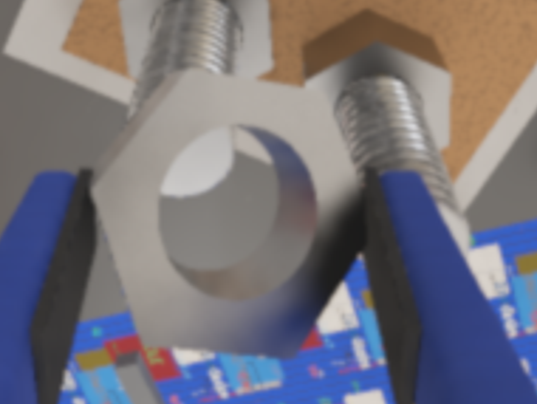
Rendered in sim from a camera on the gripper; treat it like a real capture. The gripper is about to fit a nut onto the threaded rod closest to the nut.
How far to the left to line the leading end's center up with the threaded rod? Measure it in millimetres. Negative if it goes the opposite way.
7.4
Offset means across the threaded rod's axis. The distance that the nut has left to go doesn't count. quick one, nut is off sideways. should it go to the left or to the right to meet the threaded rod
to the left
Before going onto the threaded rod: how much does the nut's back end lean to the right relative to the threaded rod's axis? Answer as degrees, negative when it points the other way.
11.0
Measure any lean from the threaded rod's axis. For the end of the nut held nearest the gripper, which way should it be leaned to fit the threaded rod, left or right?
left
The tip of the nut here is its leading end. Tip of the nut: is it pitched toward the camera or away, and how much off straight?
Away, 34.3°
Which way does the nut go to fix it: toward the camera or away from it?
Away from the camera, 4.3 mm.
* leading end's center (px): (211, 194)
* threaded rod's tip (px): (177, 150)
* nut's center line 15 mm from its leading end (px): (231, 205)
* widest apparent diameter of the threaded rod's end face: 109 px
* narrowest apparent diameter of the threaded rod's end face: 92 px
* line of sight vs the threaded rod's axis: 36.5°
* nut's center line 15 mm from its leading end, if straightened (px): (206, 259)
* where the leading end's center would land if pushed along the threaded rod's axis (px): (216, 136)
